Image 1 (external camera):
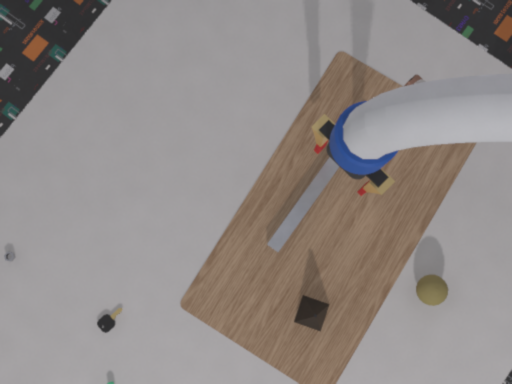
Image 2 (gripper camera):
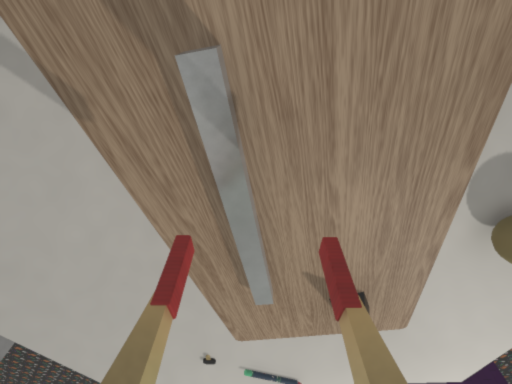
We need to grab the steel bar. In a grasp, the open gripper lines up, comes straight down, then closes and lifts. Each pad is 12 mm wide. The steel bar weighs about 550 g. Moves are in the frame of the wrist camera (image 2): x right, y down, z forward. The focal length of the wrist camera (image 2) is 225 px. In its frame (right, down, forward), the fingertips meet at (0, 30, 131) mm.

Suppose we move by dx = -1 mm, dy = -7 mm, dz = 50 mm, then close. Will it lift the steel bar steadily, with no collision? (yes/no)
yes

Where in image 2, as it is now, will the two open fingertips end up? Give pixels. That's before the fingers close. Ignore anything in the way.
(208, 220) and (300, 221)

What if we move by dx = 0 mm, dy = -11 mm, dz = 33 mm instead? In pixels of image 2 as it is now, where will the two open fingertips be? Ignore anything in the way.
(205, 218) and (307, 219)

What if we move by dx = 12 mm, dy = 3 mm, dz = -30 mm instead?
(201, 264) and (365, 266)
